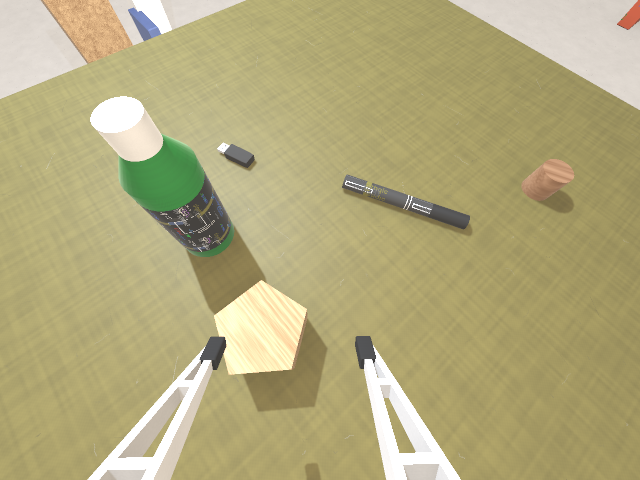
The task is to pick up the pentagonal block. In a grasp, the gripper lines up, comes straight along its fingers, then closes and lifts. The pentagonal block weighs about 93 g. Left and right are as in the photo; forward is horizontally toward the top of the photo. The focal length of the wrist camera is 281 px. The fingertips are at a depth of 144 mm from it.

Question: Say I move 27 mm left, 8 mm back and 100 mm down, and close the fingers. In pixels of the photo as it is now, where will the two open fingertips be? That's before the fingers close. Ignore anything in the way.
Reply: (224, 361) and (305, 361)

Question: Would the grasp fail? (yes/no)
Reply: no
